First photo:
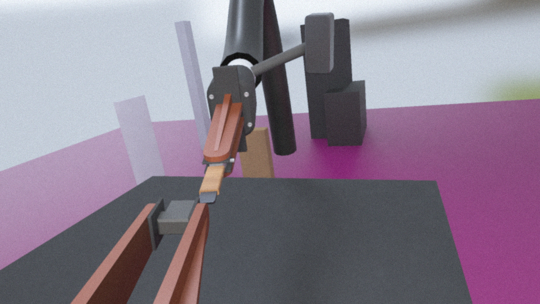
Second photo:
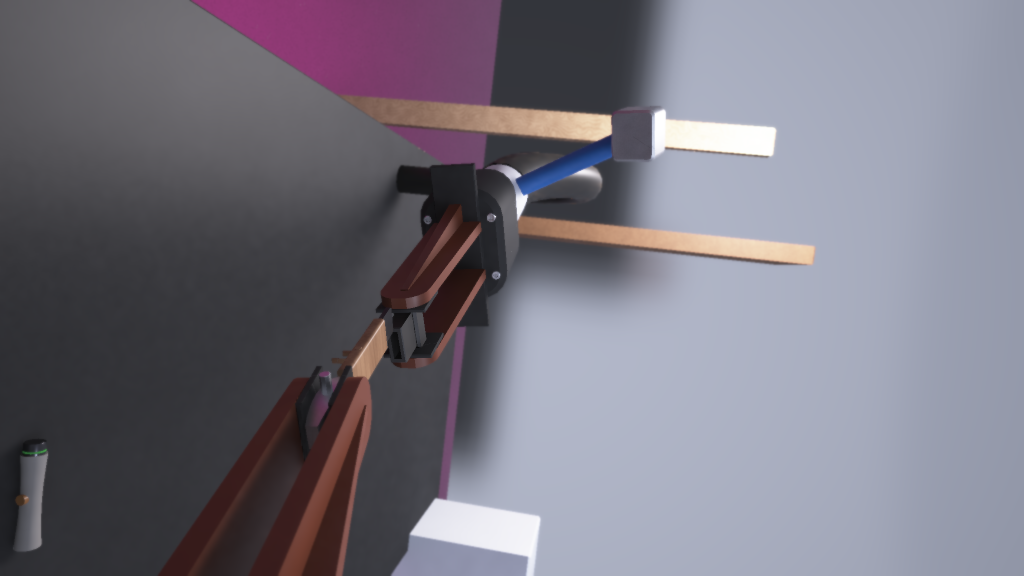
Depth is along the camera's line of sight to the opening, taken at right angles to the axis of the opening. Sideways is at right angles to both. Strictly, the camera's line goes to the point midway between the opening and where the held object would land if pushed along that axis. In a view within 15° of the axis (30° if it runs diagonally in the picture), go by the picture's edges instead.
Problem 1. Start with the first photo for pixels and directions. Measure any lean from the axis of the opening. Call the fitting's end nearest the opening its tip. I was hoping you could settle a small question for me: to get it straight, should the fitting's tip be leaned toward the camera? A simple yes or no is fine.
Yes
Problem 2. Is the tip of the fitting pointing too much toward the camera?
No
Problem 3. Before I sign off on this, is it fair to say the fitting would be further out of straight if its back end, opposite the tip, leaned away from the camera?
No
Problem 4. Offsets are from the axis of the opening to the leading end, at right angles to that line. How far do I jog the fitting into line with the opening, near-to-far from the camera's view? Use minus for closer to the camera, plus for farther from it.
+4.9 mm
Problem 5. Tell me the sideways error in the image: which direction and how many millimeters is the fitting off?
Right, 11.2 mm
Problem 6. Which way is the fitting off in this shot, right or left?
It's off to the right.
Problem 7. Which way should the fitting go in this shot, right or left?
It should go left.
